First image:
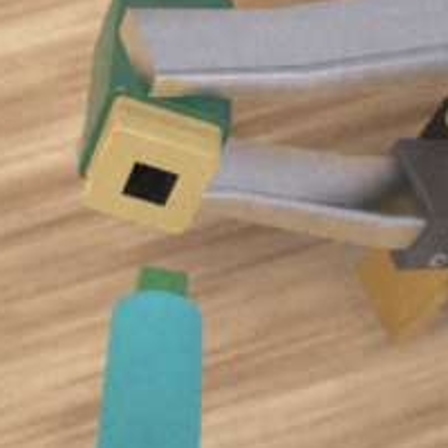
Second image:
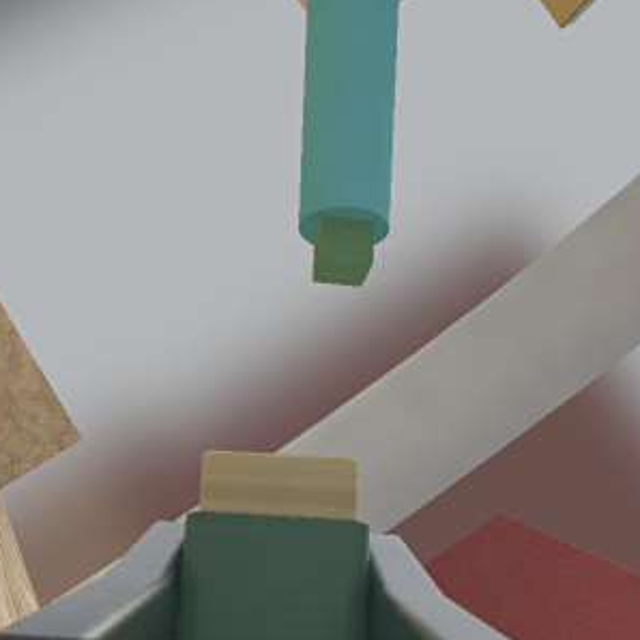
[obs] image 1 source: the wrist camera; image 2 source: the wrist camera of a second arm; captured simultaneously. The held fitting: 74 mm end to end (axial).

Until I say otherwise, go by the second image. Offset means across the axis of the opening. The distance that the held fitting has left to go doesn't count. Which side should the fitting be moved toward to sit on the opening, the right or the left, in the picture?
left

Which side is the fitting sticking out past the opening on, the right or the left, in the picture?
right

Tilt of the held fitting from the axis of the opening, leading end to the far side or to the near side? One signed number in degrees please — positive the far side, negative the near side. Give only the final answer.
0.0

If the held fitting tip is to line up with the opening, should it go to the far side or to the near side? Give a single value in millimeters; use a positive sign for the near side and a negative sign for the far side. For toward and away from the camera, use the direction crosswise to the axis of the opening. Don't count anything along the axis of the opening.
-1

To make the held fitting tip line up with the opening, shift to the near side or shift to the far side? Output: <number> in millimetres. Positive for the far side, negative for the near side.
1

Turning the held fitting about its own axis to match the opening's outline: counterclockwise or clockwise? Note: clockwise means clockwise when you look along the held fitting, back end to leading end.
Clockwise
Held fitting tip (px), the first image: [159, 284]
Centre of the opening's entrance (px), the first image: [149, 184]
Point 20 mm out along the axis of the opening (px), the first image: [142, 276]
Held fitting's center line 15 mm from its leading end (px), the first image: [154, 366]
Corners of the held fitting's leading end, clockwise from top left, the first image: [141, 264], [188, 273], [176, 303], [131, 295]
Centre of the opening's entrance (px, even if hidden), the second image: [280, 471]
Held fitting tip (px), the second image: [341, 275]
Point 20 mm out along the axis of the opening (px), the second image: [288, 322]
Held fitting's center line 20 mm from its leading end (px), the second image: [347, 141]
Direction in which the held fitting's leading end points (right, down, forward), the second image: [-0.06, 0.96, -0.29]
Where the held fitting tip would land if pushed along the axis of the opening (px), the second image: [333, 472]
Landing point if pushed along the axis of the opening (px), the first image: [168, 156]

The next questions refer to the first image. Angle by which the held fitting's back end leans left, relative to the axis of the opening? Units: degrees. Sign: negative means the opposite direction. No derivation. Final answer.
0.0
